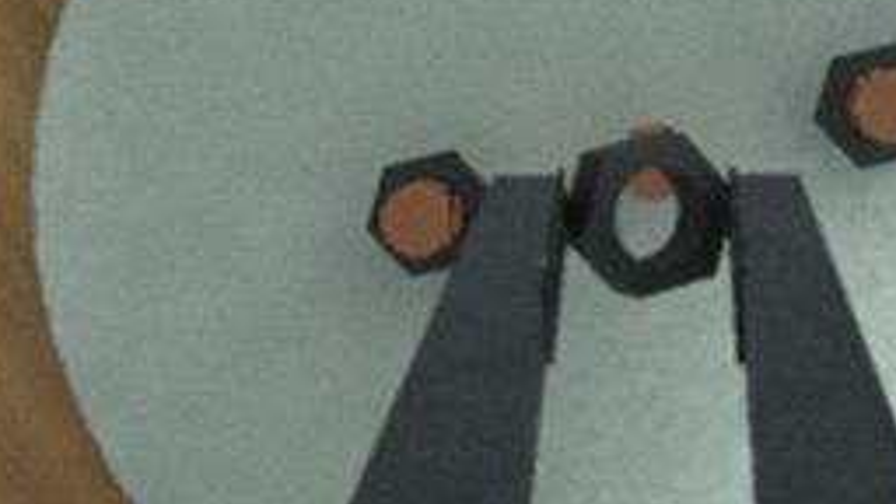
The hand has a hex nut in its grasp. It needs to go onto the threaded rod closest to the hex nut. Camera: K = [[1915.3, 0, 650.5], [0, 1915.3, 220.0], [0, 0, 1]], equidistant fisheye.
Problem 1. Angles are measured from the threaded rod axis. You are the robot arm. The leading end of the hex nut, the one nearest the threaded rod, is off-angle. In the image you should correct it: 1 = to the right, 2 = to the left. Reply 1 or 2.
1
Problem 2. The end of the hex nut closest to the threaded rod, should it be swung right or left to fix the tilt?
It should be swung right.
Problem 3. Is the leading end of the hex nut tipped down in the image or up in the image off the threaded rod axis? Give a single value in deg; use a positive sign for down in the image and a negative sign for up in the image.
0
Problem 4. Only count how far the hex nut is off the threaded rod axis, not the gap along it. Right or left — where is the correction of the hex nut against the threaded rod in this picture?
Right
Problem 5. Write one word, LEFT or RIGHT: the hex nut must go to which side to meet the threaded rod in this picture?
RIGHT
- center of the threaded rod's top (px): (653, 164)
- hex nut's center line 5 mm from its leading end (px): (654, 215)
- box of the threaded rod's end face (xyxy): [617, 127, 690, 200]
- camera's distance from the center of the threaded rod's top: 20.1 cm
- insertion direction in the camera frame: [0.01, -0.07, 1.00]
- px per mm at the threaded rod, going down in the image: 9.5
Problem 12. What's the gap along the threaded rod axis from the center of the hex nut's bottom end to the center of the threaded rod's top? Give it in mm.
Can't tell exactly from nearly end-on: about 15 to 36 mm. A look from the side would help.
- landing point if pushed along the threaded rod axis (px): (638, 191)
